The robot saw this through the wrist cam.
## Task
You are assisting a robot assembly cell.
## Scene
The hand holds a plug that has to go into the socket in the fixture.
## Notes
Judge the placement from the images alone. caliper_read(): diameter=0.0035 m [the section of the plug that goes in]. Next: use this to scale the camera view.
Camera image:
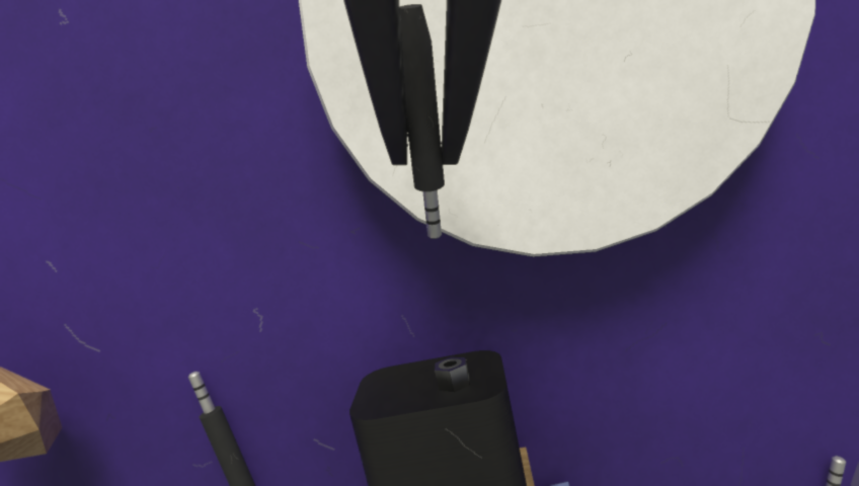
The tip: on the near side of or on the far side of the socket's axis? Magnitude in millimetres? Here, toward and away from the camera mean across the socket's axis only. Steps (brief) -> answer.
Tip at (434, 236), socket at (450, 363)
Gap along the axis ≈ 37.2 mm
Pushed straight in, it lands at (464, 374)
Its miss has a component of 13.1 px to the near side
Scale that way ≈ 1.53 px/mm
Offset = 13.1 / 1.53 = 8.6 mm
Answer: near side, 8.6 mm
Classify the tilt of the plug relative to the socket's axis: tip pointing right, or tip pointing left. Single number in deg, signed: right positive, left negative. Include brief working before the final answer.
Tip at (434, 236)
50 mm back along its center line: (412, 23)
If it were straight, that would be at (390, 27)
The difference has a component of 19.5 px right
At about 4.63 px/mm, that's 19.5 / 4.63 = 4.2 mm
Its back end leans asin(4.2 / 50) = 5° that way, so its tip points left
Answer: -5
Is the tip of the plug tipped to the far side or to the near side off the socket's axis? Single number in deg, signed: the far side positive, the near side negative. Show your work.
If it were straight, the plug would be seen about 80° from end-on
It's seen about 59° from end-on
Its back end leans 80 - 59 = 21° to the near side, so its tip points to the far side
Answer: 21
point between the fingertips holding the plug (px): (424, 153)
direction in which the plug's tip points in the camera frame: [0.10, 0.85, 0.52]
